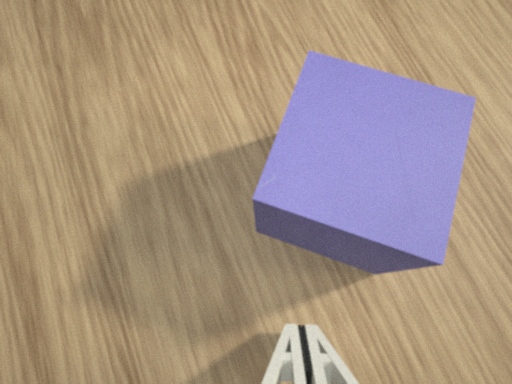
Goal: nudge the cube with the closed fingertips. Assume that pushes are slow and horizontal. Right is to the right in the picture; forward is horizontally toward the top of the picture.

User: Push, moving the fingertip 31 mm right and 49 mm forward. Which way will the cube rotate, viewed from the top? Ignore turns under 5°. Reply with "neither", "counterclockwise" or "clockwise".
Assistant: counterclockwise
